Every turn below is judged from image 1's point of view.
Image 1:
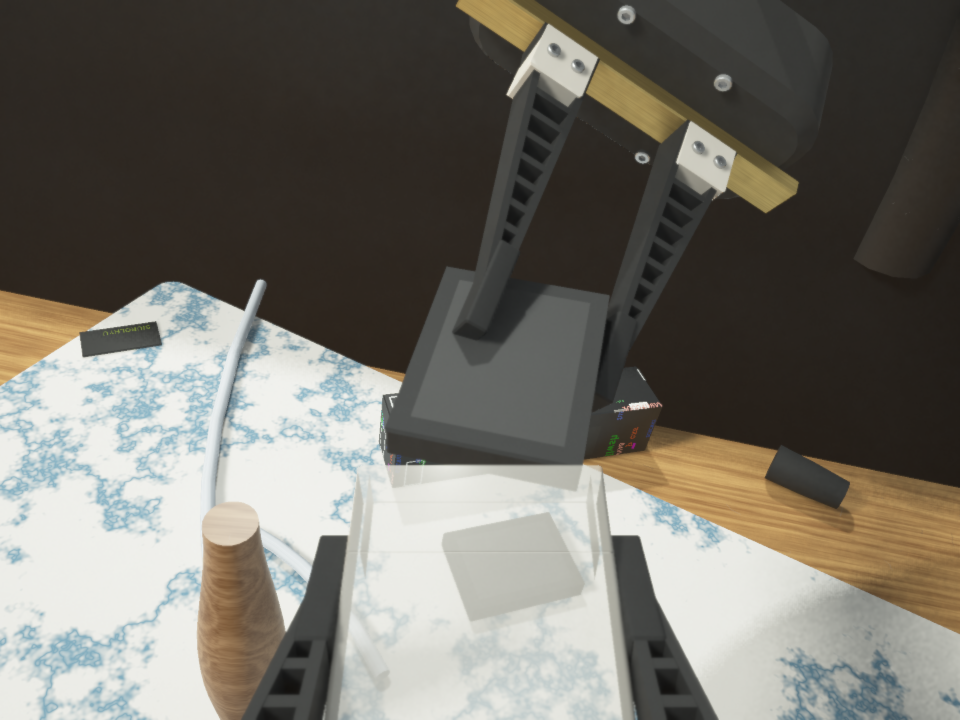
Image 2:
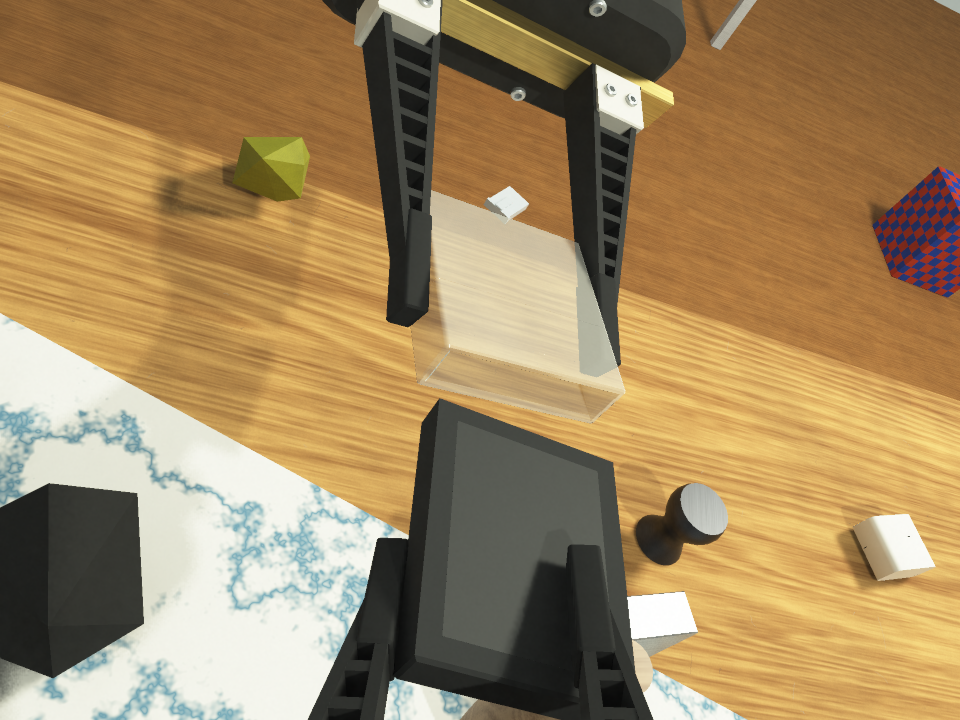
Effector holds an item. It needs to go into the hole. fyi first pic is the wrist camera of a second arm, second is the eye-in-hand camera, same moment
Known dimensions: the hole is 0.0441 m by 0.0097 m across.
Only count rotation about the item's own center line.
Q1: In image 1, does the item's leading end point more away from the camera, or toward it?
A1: toward
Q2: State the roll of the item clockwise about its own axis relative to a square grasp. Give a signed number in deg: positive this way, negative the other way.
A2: -27
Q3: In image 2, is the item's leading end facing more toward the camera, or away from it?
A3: away
